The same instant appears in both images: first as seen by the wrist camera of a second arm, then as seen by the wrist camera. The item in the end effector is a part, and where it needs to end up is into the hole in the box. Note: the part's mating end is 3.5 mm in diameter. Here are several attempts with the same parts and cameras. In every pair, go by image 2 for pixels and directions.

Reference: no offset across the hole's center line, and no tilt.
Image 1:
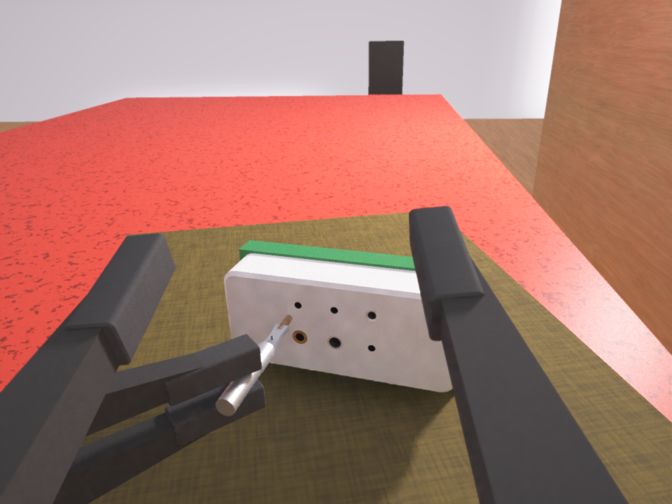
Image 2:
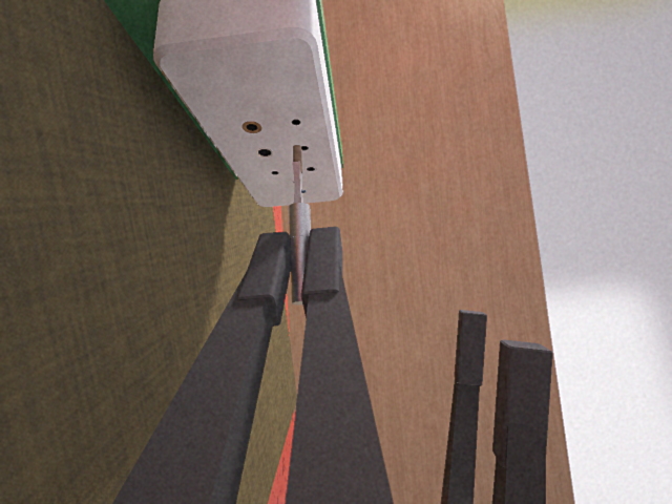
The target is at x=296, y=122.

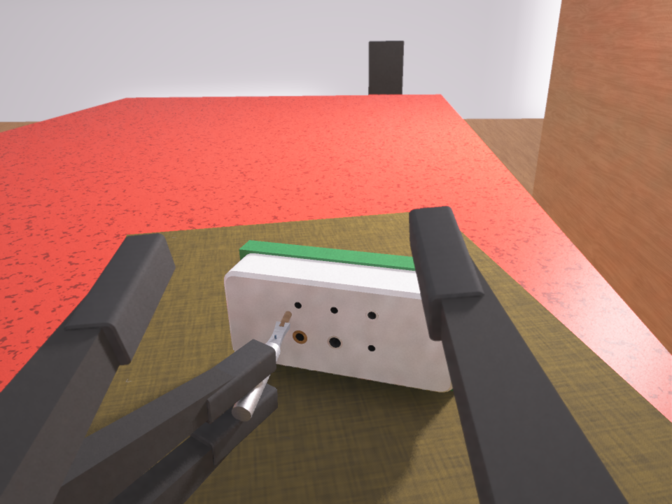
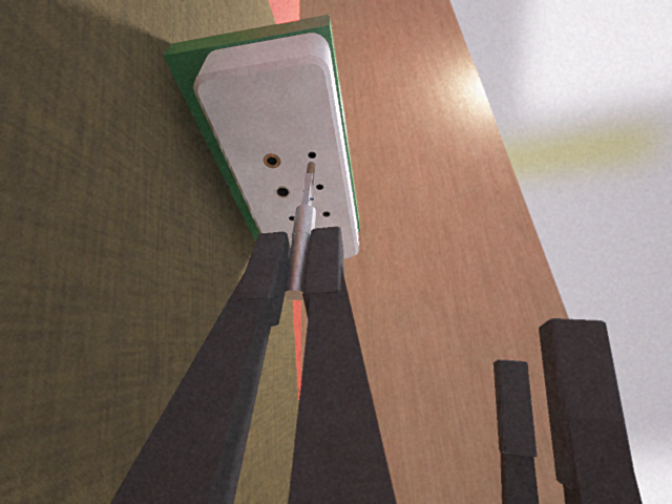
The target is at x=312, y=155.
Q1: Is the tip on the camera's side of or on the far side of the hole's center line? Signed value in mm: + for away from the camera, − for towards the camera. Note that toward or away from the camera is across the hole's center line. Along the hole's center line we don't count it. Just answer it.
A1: -1.5
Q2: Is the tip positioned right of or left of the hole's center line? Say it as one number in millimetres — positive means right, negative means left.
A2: -0.1
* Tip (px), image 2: x=311, y=164
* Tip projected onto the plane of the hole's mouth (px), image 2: x=312, y=152

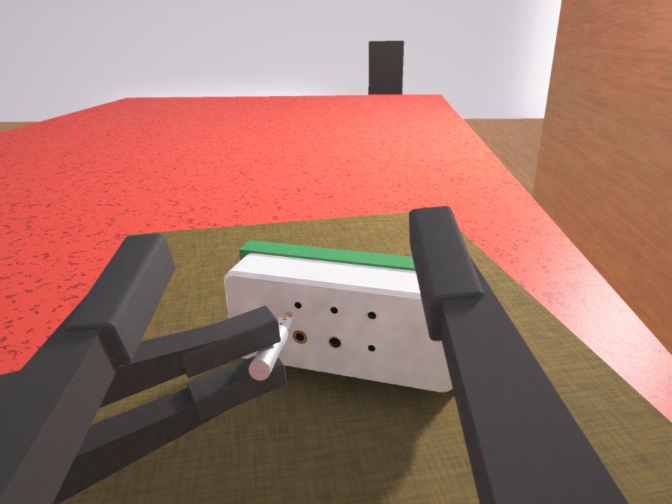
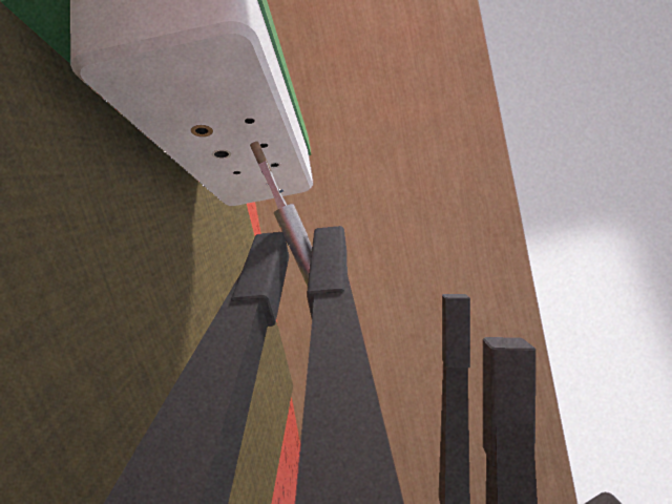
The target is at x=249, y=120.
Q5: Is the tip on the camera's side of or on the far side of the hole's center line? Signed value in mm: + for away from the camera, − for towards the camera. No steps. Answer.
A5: -0.9
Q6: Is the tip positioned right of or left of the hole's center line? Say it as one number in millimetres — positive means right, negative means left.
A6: 0.5
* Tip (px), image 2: x=254, y=143
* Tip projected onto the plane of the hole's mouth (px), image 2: x=250, y=119

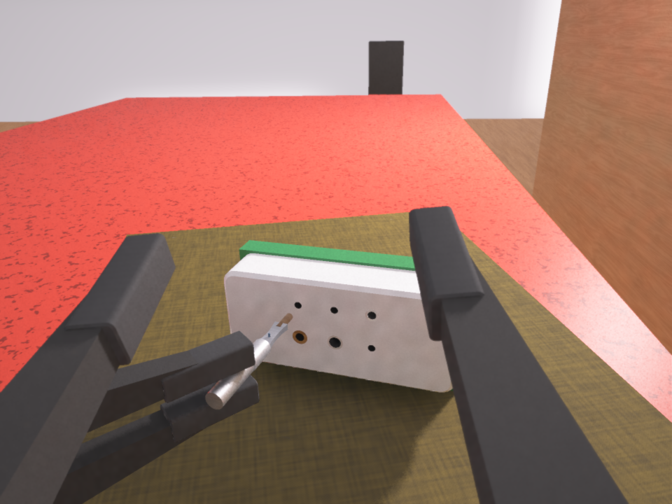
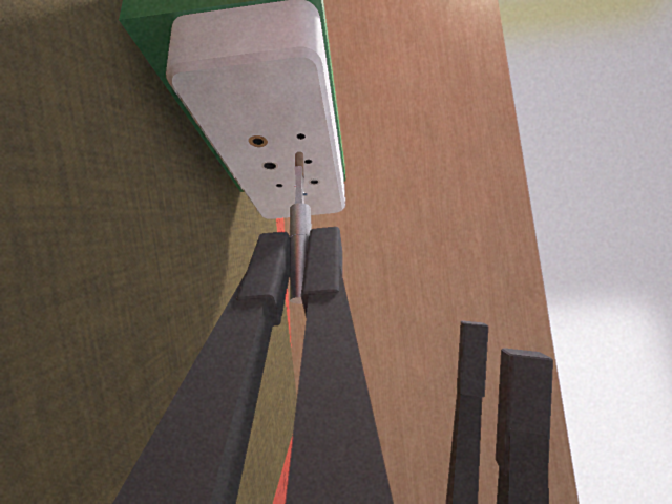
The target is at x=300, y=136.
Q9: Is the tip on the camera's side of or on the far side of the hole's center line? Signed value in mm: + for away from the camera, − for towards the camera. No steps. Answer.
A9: -0.6
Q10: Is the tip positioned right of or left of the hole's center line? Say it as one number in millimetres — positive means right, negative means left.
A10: -0.8
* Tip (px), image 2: x=299, y=154
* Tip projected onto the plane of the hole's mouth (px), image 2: x=298, y=135

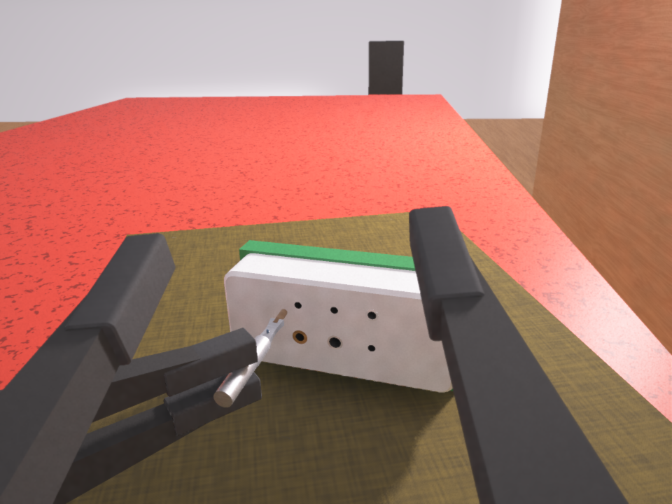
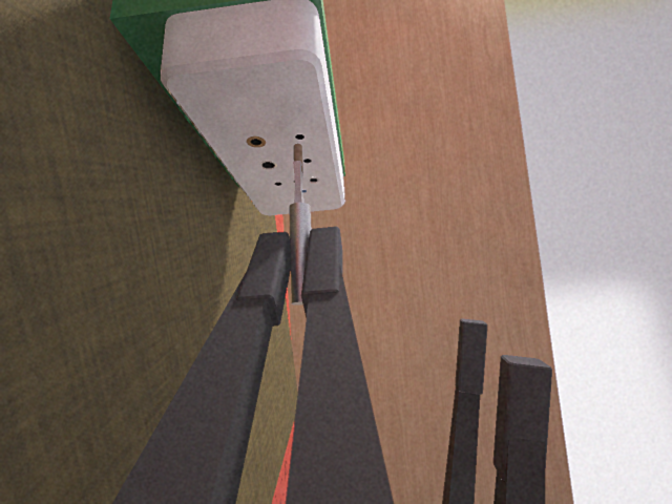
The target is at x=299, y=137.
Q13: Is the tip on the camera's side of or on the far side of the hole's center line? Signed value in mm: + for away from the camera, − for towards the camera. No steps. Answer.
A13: -4.3
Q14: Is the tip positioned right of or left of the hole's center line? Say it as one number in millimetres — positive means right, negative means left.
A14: -0.9
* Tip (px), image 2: x=297, y=145
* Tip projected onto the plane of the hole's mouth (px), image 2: x=297, y=130

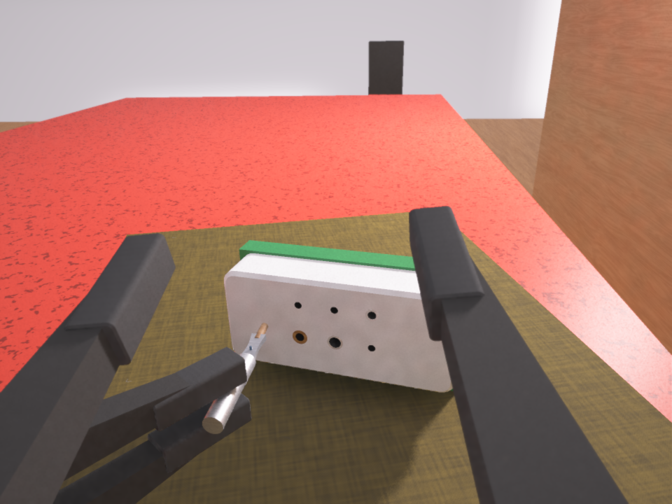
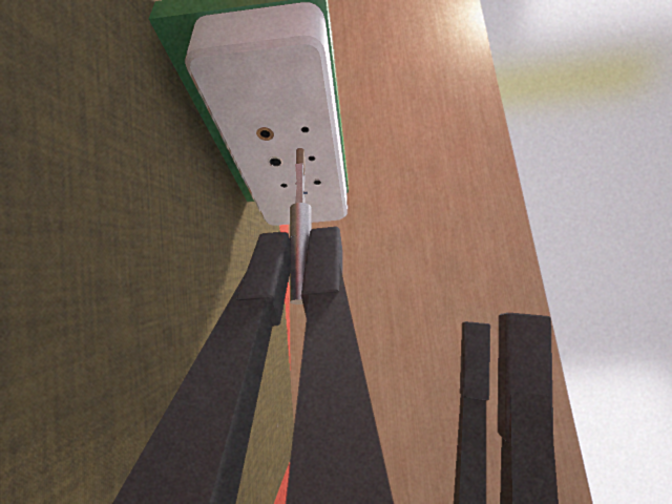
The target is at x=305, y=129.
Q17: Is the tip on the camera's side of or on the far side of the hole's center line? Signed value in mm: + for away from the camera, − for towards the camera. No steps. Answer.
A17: -8.2
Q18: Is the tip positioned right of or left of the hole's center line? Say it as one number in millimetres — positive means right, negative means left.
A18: -1.9
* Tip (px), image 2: x=300, y=150
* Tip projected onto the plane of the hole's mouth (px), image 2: x=301, y=114
